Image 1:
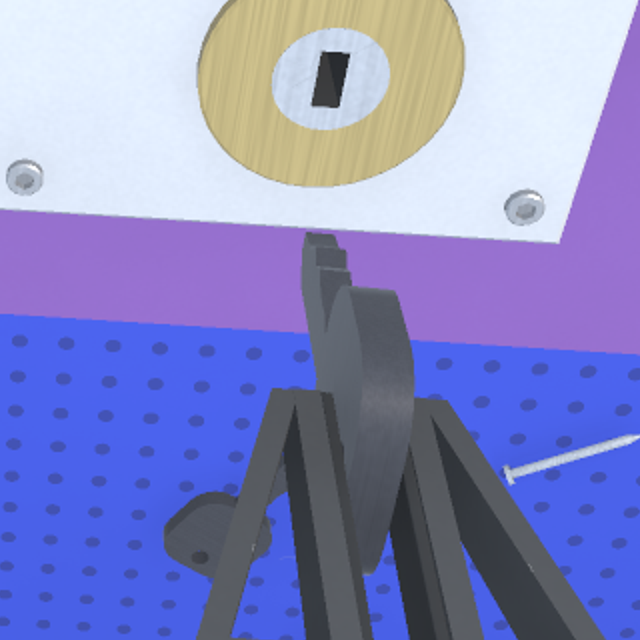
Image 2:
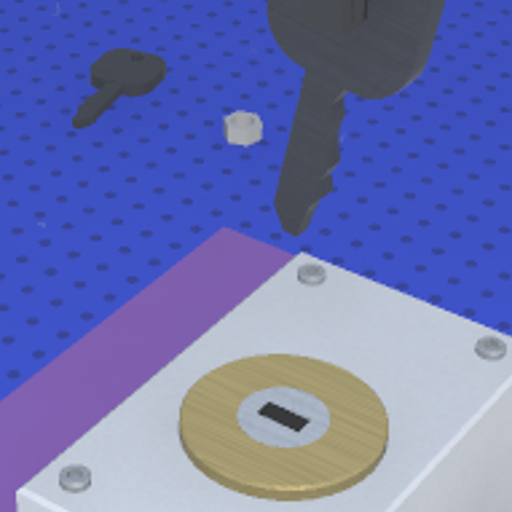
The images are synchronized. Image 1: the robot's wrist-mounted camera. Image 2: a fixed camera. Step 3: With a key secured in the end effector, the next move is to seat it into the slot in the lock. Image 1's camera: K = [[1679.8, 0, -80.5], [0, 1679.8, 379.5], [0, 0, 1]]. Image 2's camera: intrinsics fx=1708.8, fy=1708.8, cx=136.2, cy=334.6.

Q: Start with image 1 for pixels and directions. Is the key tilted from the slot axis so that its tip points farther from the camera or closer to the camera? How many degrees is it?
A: farther, 9°
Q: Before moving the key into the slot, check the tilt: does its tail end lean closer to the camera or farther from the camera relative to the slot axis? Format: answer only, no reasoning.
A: closer
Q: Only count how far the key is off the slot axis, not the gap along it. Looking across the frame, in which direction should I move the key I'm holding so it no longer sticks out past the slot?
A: To the right.
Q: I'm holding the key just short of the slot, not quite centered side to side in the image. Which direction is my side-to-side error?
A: Leftward.
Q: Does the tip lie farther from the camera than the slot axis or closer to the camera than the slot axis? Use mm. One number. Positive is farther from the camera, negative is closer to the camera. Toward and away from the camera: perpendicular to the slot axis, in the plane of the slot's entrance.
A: 0.9
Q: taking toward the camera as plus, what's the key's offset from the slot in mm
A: -0.9 mm
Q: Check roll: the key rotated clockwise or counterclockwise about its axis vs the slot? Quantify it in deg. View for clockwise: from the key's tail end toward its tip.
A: clockwise, 1°
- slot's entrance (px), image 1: [330, 79]
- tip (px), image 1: [318, 242]
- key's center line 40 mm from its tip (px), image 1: [365, 477]
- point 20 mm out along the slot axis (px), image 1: [352, 182]
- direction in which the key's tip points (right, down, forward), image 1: [0.11, -0.52, 0.85]
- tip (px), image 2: [295, 229]
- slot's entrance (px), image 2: [283, 417]
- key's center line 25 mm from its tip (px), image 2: [338, 60]
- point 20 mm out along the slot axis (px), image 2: [291, 296]
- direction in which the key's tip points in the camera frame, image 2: [-0.14, 0.75, 0.65]
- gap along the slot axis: 27.4 mm
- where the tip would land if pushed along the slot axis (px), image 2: [285, 396]
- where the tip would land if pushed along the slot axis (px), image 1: [292, 95]
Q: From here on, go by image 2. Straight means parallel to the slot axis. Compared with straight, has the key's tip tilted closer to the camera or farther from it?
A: Farther from the camera.
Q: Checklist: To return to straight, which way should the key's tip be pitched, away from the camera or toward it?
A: The tip should be pitched 3° toward the camera.
